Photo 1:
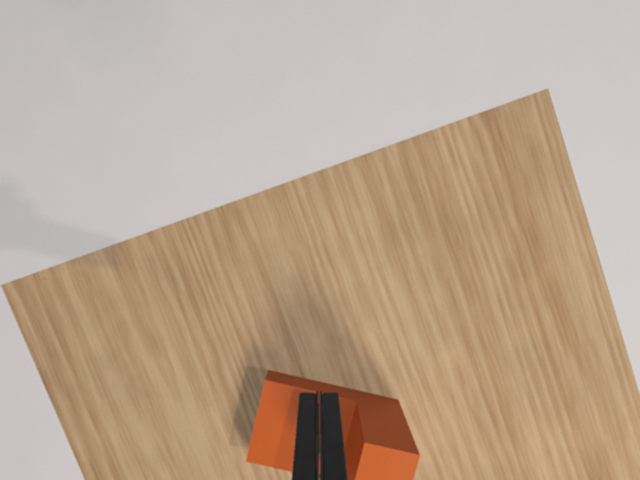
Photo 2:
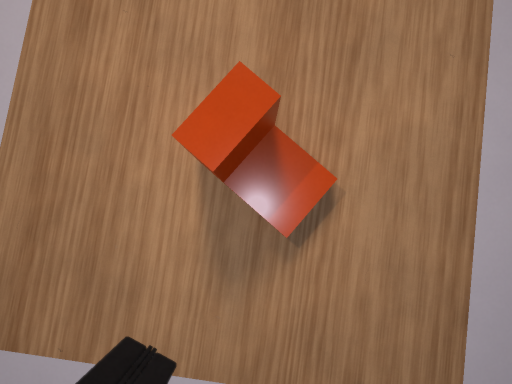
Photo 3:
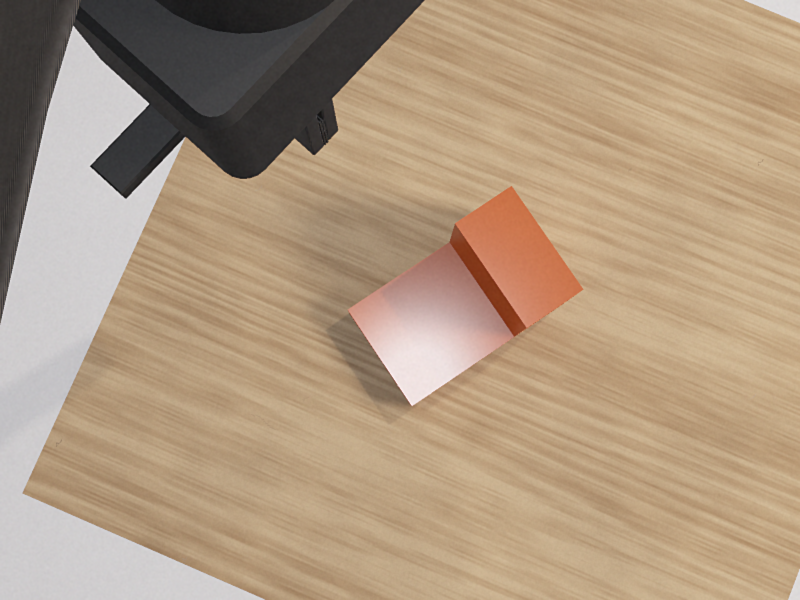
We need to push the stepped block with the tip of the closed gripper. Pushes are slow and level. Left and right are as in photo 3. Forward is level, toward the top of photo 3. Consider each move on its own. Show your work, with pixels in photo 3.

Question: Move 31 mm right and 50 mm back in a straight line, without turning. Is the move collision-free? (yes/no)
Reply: Path of the gripper's tip: (310, 129) to (397, 266)
Height above the table: 148 mm to 148 mm
Nothing is in the way.
Answer: yes

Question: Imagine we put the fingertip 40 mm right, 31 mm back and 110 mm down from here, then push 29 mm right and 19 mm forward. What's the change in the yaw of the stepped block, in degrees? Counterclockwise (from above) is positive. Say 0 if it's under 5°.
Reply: Center of mass: (483, 287)
Path: (415, 259) to (478, 218)
Looking along the push, its line passes 27 mm left of the center of mass.
Pushing on the left turns it clockwise.
Answer: -27

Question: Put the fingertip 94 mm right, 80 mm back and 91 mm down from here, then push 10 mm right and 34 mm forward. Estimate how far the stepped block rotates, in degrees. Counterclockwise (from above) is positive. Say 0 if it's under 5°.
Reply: Center of mass: (483, 287)
Path: (542, 365) to (564, 287)
Looking along the push, its line passes 33 mm right of the center of mass.
Pushing on the right turns it counterclockwise.
Answer: 16

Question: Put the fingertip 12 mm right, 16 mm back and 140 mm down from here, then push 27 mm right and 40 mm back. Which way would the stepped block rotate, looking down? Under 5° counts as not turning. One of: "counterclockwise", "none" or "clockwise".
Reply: Center of mass: (483, 287)
Path: (358, 238) to (413, 321)
Looking along the push, its line passes 35 mm right of the center of mass.
Pushing on the right turns it counterclockwise.
Answer: counterclockwise

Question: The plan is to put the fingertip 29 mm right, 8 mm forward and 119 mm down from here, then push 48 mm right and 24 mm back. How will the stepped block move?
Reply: Center of mass: (483, 287)
Path: (391, 179) to (494, 229)
Looking along the push, its line passes 26 mm left of the center of mass.
Pushing on the left turns it clockwise.
Answer: It slides, and turns clockwise by about 20° (seen from above).

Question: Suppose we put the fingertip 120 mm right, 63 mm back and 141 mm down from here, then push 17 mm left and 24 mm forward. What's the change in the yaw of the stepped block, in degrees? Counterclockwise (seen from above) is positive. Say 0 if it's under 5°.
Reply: Center of mass: (483, 287)
Path: (581, 334) to (544, 285)
Looking along the push, its line passes 27 mm right of the center of mass.
Pushing on the right turns it counterclockwise.
Answer: 19
